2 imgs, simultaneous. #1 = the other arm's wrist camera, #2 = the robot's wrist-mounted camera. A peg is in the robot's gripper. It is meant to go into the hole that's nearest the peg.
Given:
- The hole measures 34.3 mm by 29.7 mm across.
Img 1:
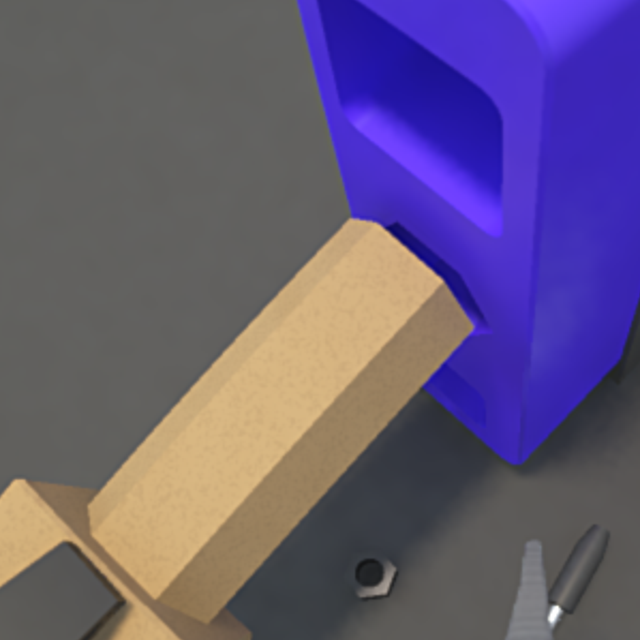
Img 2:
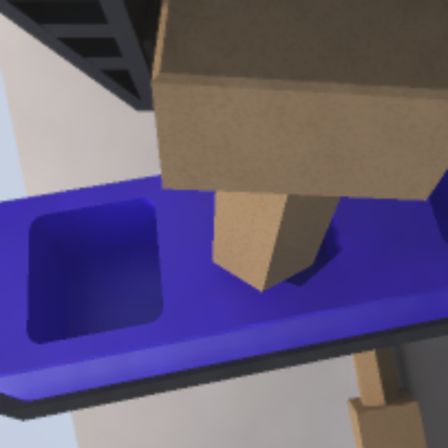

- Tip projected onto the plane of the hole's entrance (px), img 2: (263, 239)
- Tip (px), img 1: (411, 272)
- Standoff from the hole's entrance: 4 mm
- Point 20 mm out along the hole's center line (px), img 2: (290, 206)
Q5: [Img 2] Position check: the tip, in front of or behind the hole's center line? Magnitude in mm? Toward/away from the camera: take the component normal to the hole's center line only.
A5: In front, 2 mm
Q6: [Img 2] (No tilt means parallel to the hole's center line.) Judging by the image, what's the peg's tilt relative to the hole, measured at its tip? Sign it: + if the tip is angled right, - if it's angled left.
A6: -6°
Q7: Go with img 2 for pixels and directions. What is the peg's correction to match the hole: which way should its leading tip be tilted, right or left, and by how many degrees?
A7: Right, 6 degrees
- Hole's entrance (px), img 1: (432, 281)
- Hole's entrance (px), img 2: (289, 230)
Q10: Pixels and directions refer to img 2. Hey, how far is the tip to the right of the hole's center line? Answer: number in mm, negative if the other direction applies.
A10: -8
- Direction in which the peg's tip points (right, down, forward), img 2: [-0.11, 0.57, 0.82]
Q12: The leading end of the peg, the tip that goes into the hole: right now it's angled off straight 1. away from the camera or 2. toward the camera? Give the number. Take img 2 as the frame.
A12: 2
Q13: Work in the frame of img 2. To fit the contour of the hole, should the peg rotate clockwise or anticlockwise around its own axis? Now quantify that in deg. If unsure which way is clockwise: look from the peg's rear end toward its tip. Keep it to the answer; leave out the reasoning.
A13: Anticlockwise, 11°
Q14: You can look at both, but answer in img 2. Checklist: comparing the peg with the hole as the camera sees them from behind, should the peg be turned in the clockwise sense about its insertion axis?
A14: No
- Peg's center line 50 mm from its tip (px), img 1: (239, 459)
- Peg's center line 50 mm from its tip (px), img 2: (280, 155)
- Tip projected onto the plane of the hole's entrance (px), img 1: (425, 259)
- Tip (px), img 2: (263, 235)
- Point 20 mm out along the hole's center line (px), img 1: (363, 347)
